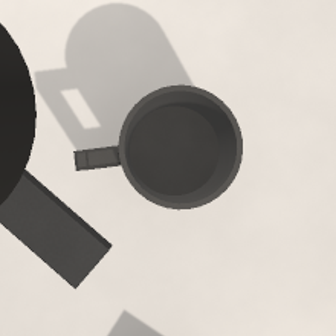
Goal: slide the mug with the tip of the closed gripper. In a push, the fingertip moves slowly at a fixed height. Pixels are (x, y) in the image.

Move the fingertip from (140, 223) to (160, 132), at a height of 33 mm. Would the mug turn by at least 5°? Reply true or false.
true
